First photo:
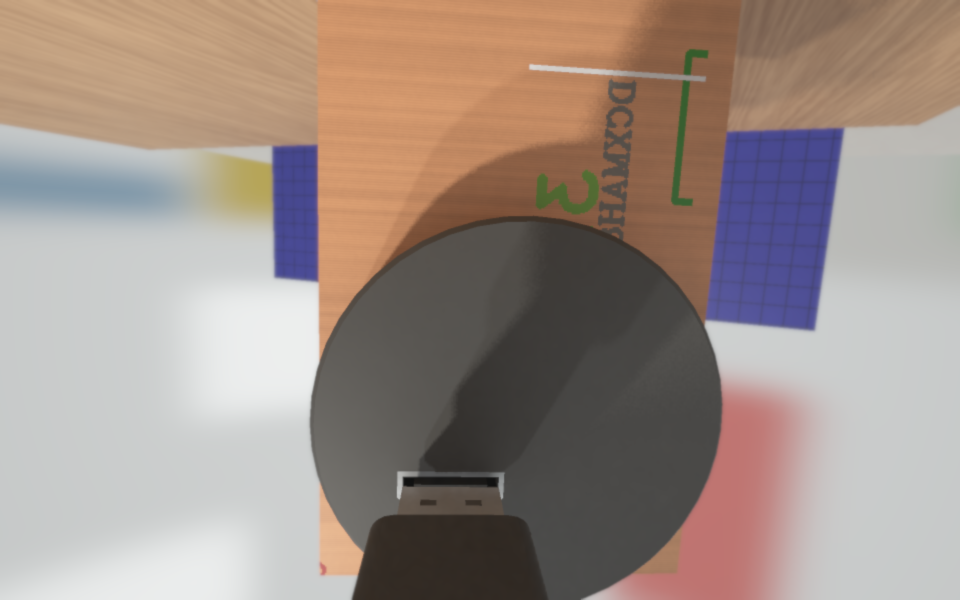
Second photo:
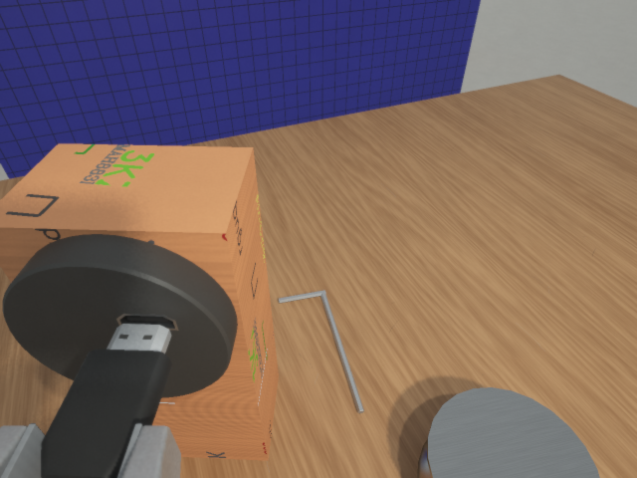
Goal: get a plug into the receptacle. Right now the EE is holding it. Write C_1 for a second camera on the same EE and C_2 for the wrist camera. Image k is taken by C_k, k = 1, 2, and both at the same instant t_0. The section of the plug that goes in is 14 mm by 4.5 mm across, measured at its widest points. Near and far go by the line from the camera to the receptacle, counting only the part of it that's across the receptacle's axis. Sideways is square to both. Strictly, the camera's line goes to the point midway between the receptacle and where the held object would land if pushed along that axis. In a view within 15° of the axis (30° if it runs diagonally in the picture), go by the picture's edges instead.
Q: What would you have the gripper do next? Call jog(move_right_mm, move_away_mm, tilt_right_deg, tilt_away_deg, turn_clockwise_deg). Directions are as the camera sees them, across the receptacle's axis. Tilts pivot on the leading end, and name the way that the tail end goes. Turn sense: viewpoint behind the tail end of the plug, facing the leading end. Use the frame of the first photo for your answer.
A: jog(0.0, 0.0, 0, 0, 0)

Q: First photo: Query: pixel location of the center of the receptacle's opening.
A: (450, 491)

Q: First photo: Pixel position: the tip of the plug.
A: (450, 500)

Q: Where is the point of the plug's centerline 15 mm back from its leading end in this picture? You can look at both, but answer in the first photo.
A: (450, 573)

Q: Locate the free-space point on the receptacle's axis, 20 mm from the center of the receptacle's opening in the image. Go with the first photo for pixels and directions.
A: (451, 590)

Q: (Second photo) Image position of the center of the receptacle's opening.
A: (146, 321)

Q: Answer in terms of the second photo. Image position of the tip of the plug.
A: (143, 328)

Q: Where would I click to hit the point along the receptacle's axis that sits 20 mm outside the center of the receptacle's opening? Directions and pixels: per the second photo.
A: (117, 390)

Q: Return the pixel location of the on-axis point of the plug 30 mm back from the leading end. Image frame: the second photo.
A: (94, 443)

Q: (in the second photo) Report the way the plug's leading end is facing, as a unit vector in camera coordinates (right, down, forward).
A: [0.04, -0.65, 0.76]

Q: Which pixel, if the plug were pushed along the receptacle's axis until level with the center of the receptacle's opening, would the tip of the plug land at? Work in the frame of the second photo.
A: (146, 321)

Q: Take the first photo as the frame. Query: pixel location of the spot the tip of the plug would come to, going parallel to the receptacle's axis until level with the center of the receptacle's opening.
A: (450, 491)
